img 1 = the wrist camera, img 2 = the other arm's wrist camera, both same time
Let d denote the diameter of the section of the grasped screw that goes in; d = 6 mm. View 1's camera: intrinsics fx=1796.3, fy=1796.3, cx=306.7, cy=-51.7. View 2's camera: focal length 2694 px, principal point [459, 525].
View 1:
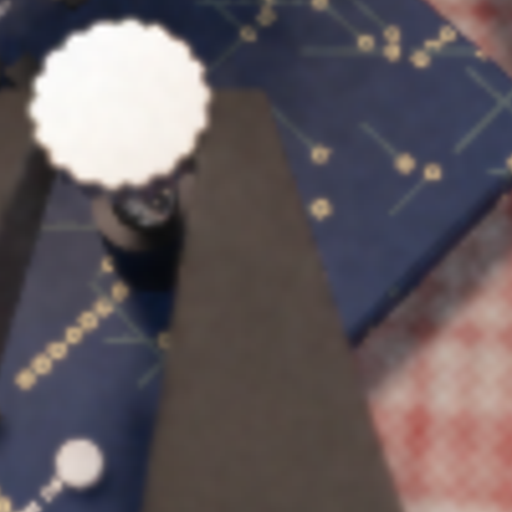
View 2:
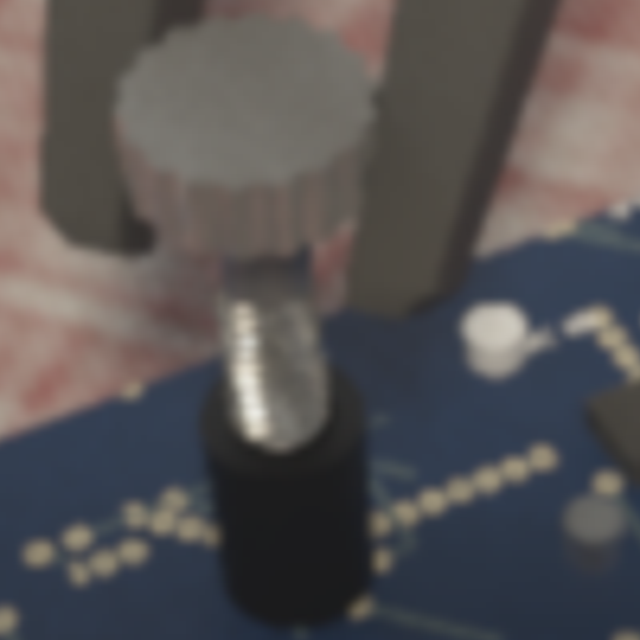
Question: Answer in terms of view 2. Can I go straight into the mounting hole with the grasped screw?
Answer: Yes. It's lined up and straight, so push it straight in.
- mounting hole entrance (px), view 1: [144, 198]
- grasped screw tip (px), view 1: [146, 196]
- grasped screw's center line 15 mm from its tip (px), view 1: [132, 144]
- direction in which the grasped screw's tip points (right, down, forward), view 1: [0.00, 0.43, 0.90]
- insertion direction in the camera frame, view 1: [0.00, 0.43, 0.90]
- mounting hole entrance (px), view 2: [282, 414]
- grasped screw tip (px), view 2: [278, 413]
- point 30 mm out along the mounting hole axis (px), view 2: [241, 35]
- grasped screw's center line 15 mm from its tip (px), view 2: [260, 237]
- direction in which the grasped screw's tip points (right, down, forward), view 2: [0.02, 0.64, 0.77]
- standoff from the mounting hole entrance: 0.2 mm
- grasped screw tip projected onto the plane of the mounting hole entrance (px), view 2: [279, 415]
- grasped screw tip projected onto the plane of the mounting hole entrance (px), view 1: [146, 197]
